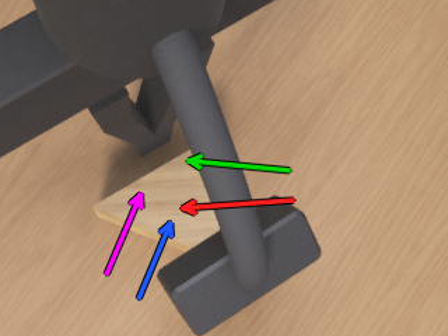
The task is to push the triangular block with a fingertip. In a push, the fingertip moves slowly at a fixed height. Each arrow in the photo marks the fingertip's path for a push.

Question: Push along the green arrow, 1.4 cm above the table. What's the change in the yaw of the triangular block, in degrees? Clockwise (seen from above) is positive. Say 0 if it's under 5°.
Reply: -34
